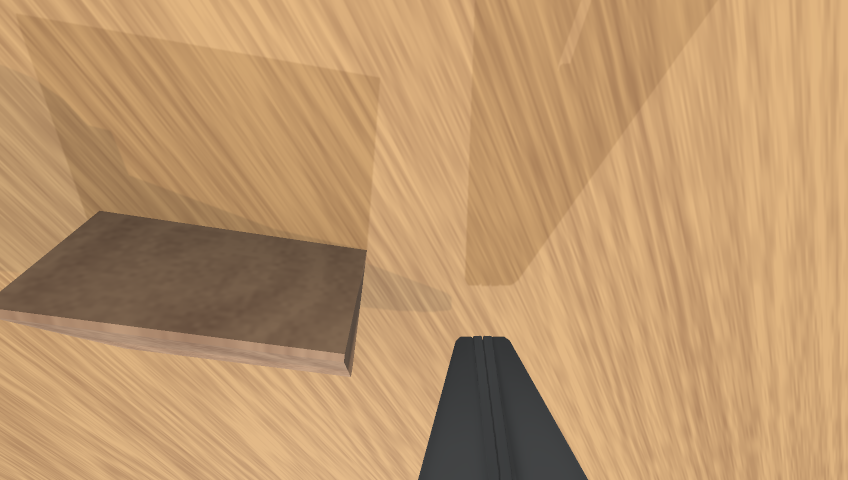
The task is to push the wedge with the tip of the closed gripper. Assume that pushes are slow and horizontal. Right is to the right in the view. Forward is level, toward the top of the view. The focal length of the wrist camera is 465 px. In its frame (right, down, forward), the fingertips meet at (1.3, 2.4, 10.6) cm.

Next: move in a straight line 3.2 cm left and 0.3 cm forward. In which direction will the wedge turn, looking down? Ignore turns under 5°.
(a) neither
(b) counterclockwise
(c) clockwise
a

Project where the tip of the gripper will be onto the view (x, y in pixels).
(339, 332)

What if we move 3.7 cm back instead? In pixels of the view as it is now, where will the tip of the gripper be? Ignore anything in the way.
(472, 442)

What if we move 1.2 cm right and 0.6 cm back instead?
(530, 363)
